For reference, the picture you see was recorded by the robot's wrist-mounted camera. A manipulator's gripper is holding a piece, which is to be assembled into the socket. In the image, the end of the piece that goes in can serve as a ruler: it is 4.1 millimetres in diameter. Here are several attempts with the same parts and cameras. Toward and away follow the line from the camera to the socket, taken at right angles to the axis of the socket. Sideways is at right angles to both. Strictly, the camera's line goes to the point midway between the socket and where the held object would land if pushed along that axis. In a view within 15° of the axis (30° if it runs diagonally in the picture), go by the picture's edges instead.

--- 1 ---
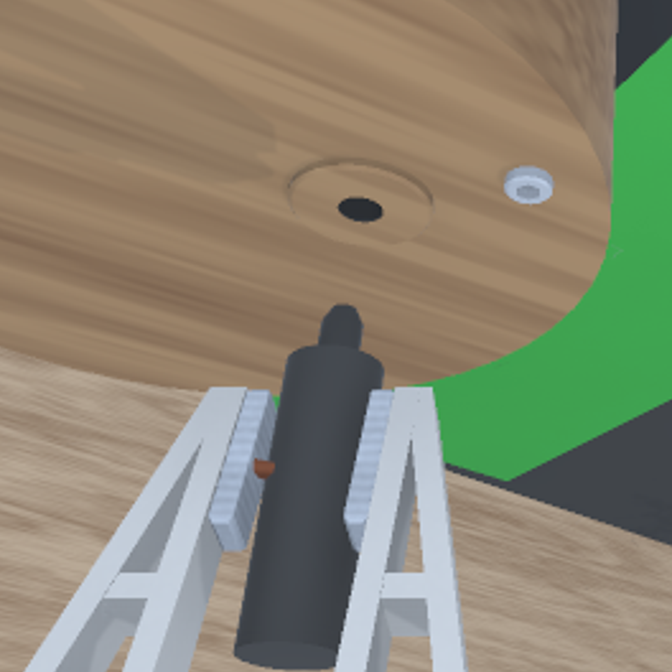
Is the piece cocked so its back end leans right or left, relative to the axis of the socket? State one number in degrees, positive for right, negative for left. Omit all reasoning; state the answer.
0.0
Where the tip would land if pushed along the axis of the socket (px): (360, 209)

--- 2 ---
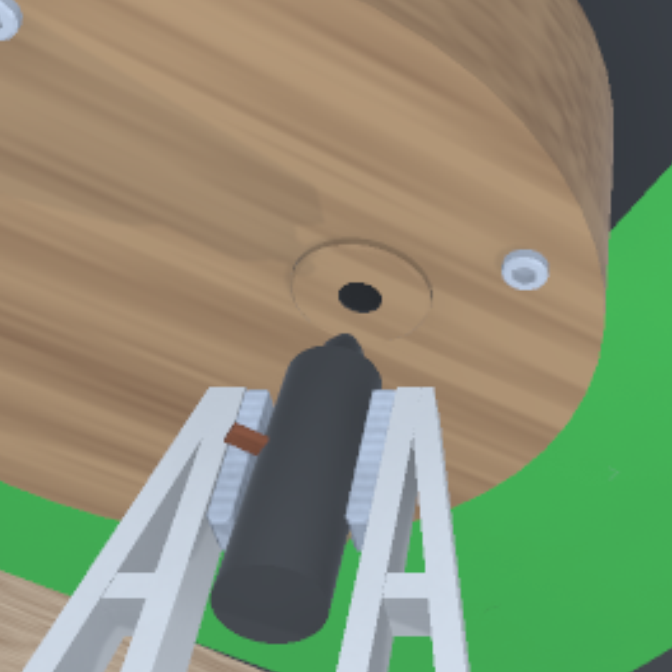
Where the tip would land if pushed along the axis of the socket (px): (359, 288)

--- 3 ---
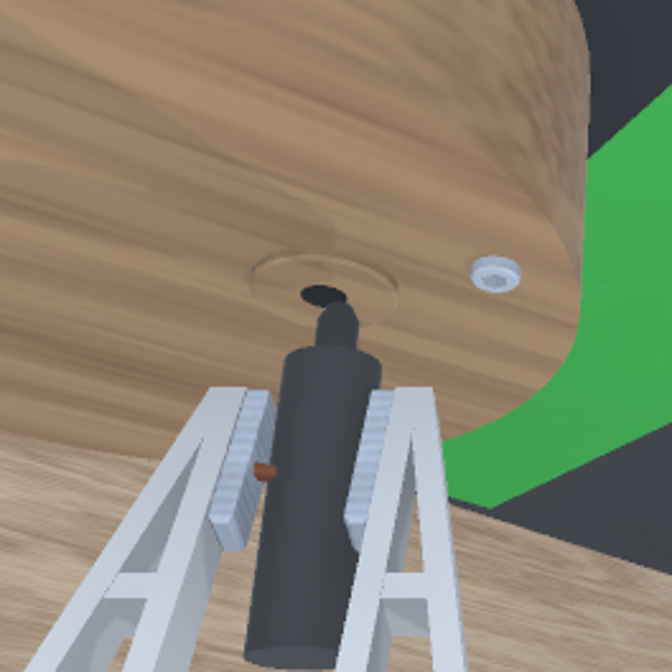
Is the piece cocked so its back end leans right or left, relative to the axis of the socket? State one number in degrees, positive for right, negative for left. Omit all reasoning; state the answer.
+2.2
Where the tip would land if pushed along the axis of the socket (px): (344, 281)

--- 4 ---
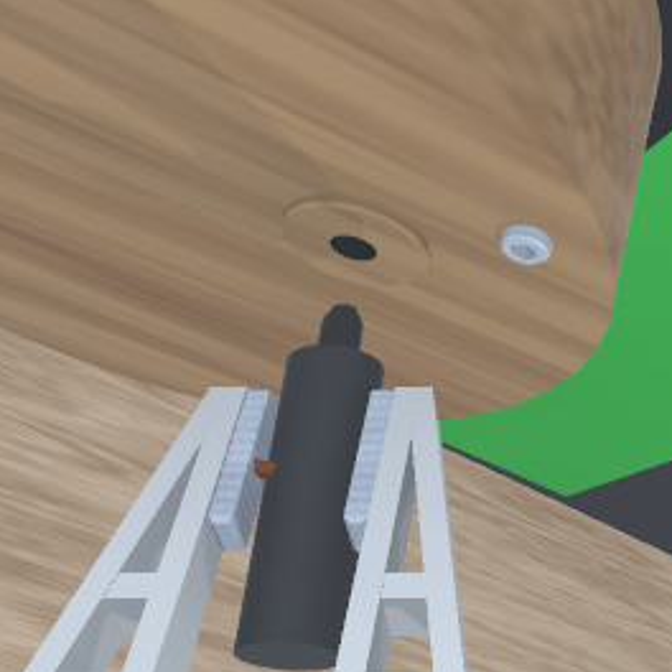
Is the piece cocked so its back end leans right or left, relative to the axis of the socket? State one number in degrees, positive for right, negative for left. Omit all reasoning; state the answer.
+8.2
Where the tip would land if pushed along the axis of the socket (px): (359, 265)

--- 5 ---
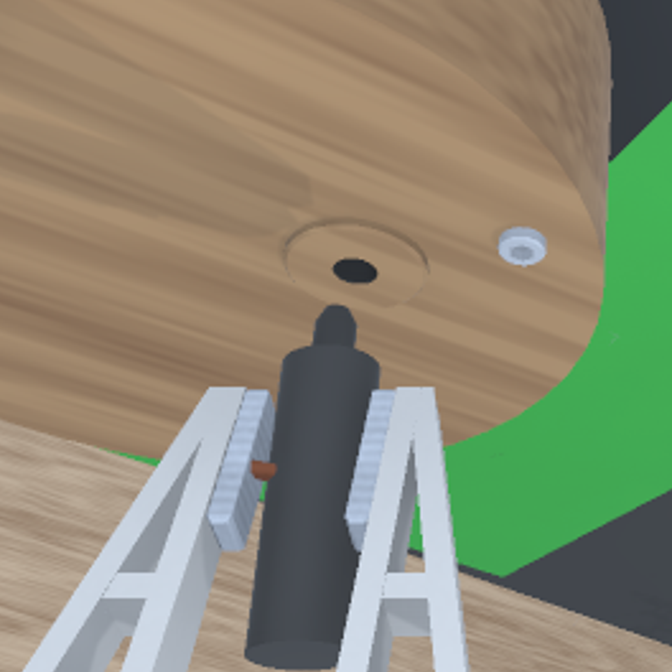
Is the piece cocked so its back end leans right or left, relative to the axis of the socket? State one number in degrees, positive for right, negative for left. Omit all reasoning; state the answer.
+4.1
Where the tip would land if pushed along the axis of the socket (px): (349, 250)

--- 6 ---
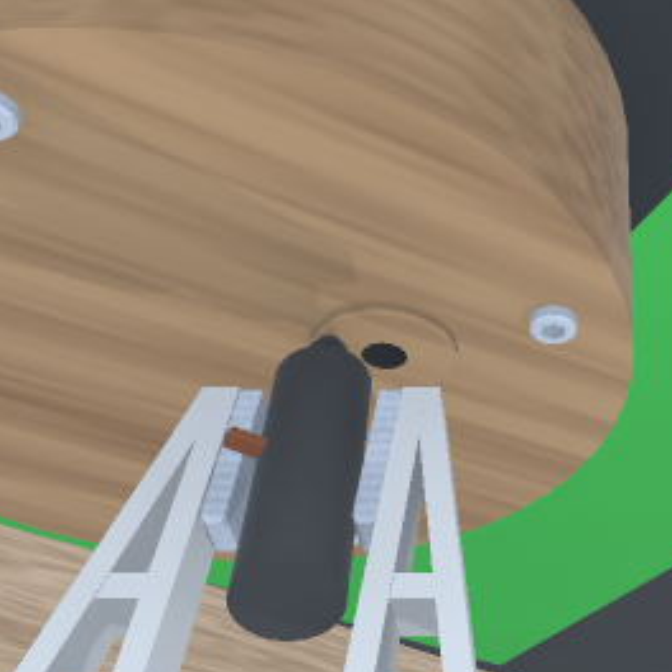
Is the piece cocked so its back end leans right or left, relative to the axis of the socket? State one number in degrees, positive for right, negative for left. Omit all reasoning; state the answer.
+0.4
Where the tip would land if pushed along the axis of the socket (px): (331, 335)

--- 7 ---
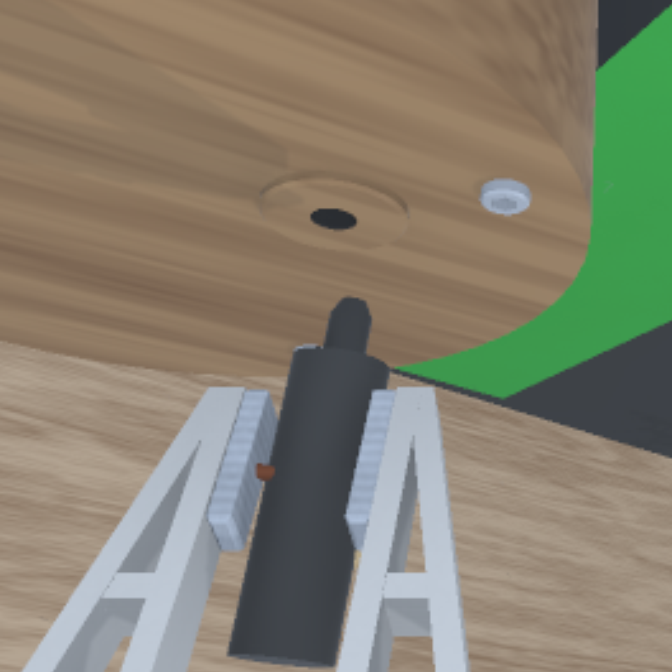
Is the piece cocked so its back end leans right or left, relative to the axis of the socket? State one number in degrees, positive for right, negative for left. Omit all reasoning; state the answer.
-3.9
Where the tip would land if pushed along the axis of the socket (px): (364, 216)

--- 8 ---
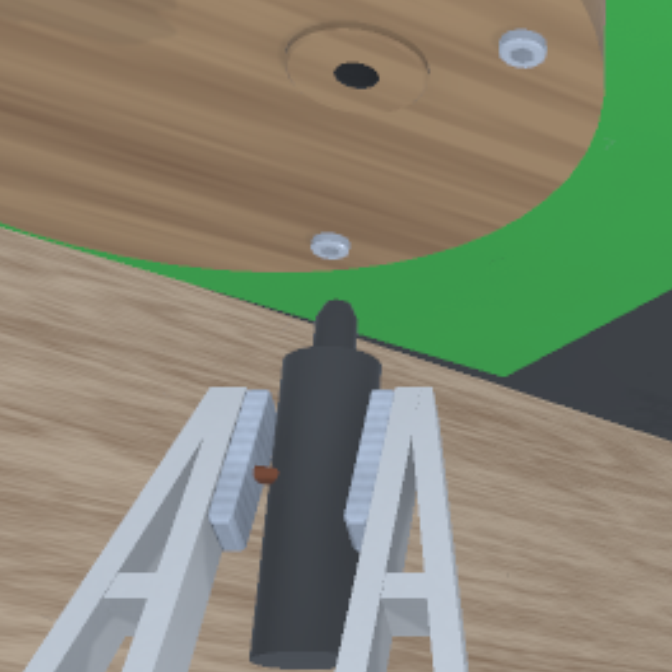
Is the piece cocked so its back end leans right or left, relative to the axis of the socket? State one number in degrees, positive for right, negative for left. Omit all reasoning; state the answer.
+1.7
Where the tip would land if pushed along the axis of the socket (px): (364, 96)
